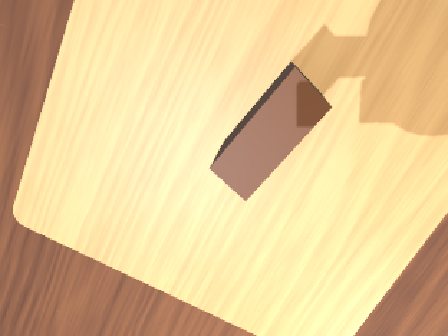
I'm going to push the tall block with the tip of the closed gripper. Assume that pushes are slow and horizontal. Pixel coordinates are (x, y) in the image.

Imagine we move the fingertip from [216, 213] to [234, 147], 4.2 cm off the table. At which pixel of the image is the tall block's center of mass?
[269, 126]

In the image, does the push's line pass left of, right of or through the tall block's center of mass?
Left of it

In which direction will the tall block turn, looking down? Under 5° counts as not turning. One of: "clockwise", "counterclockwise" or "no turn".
clockwise
